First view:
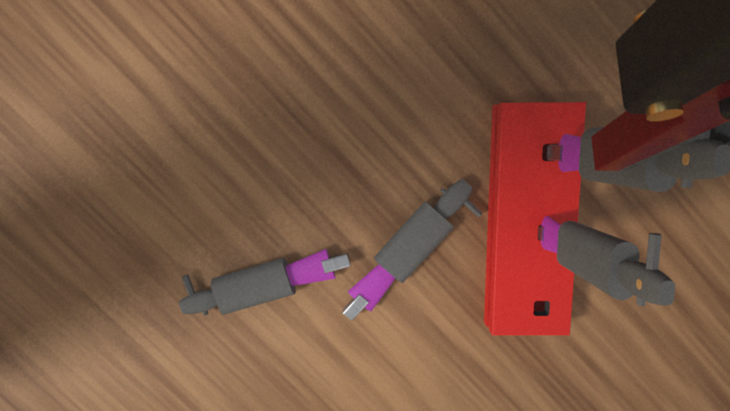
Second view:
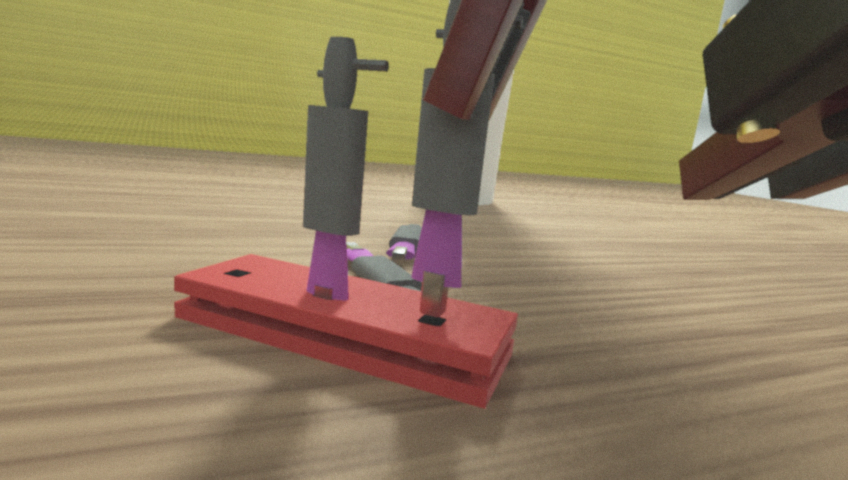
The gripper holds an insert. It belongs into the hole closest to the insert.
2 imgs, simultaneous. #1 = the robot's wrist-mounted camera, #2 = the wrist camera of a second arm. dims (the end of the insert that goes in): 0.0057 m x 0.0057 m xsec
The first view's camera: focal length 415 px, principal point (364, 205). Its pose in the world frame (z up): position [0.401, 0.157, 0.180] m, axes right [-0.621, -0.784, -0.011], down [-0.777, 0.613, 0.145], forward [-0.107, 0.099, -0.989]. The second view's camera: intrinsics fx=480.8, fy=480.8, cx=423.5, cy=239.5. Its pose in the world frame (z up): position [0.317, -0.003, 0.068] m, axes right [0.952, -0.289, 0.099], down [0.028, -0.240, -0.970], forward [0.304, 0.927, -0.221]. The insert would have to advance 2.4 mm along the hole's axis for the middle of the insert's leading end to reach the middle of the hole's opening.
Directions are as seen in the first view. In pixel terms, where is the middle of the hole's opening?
(550, 152)
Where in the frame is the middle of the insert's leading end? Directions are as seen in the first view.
(554, 152)
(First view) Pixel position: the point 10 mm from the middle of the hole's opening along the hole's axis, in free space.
(563, 153)
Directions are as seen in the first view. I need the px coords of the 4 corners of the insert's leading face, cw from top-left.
(547, 144), (562, 144), (561, 160), (546, 160)
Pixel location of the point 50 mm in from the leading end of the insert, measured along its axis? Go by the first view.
(642, 156)
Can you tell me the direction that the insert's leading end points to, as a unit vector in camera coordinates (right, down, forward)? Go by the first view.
[0.01, -0.15, 0.99]
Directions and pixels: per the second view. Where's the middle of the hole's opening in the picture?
(432, 320)
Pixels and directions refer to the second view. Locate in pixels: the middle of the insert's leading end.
(432, 311)
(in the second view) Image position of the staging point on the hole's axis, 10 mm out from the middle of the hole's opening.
(436, 282)
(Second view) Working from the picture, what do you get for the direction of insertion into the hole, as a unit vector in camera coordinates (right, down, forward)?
[-0.10, 0.97, 0.22]
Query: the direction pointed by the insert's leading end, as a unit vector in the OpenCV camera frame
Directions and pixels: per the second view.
[-0.10, 0.97, 0.22]
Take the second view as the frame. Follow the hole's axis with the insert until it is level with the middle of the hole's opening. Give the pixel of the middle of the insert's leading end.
(431, 320)
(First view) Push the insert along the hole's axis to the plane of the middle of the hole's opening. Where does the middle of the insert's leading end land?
(551, 152)
